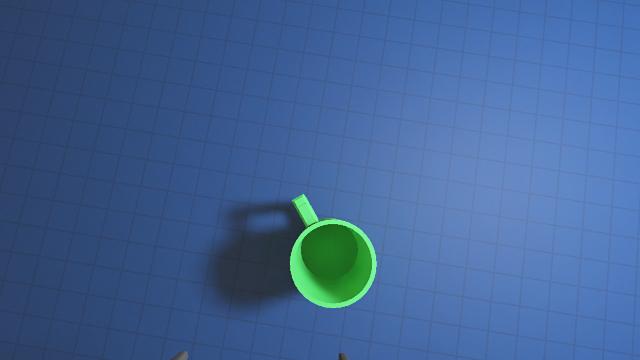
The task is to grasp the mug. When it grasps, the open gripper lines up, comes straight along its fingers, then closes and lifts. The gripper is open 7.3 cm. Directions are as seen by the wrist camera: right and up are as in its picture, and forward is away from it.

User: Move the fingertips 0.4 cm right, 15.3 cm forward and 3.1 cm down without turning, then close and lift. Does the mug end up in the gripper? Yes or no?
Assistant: No

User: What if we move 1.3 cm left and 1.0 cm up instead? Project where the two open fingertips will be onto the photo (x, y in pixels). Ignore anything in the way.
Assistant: [160, 332] and [311, 335]

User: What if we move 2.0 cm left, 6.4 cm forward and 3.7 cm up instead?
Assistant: [198, 249] and [304, 250]
